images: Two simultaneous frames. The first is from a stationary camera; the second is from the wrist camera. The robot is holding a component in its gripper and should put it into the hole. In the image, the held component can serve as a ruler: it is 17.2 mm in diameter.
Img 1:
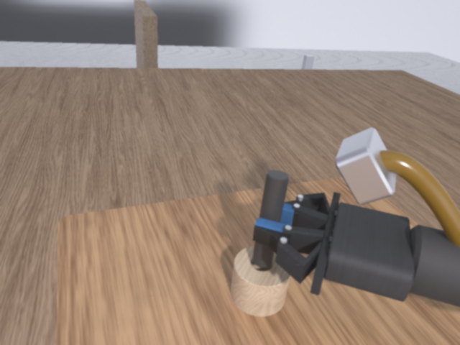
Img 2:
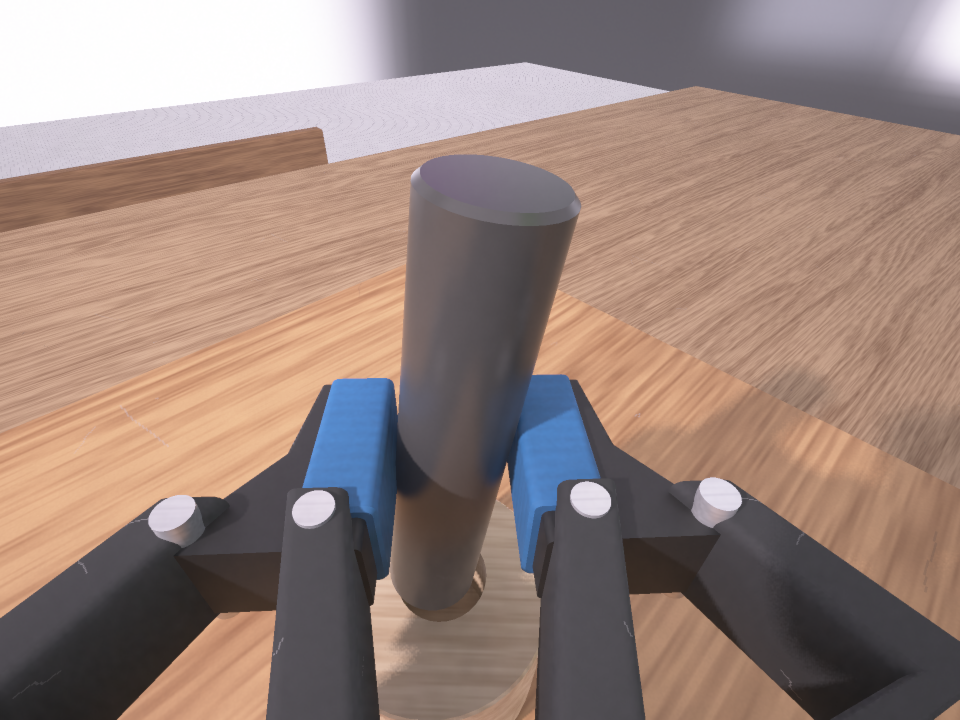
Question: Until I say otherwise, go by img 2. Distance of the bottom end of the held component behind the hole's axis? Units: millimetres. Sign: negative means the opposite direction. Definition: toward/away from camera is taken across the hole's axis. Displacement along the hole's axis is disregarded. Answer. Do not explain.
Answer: 0
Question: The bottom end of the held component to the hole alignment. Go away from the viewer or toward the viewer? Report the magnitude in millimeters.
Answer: 0 mm
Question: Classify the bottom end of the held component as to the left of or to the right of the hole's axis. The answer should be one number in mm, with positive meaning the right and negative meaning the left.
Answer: -2
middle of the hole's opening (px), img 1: (261, 263)
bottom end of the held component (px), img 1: (261, 261)
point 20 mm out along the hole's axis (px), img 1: (264, 245)
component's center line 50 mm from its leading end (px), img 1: (271, 208)
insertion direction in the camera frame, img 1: [-0.08, 0.86, 0.50]
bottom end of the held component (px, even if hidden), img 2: (432, 568)
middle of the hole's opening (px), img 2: (441, 573)
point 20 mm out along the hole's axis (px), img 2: (438, 523)
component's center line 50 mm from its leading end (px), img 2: (461, 393)
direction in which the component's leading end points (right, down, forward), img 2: [-0.14, 0.77, 0.63]
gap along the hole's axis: 4 mm
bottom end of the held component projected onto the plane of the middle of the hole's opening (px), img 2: (432, 576)
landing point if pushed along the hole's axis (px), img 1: (261, 264)
